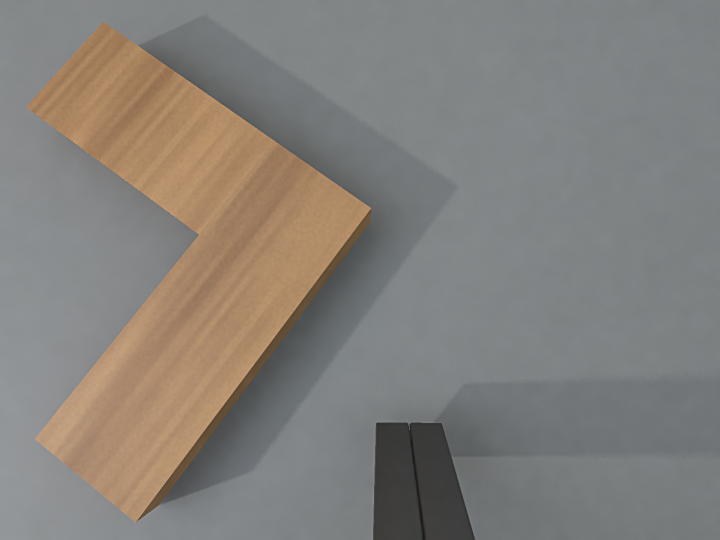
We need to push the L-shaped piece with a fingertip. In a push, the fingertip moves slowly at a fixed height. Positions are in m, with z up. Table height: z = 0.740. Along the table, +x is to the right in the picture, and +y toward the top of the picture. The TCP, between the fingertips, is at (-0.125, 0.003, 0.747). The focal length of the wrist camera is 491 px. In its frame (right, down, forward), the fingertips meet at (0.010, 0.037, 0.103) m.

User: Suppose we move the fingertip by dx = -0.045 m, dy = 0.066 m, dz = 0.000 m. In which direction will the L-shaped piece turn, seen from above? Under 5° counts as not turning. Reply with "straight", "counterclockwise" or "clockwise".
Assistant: counterclockwise
